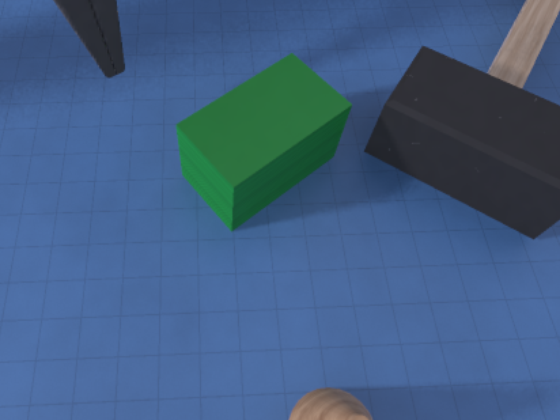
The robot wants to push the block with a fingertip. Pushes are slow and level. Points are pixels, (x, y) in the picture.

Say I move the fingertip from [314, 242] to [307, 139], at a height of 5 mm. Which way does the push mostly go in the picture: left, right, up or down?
up

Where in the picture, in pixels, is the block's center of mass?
[261, 142]

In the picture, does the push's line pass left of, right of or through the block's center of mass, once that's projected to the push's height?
Right of it

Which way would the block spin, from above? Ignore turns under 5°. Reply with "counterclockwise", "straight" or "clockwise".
counterclockwise
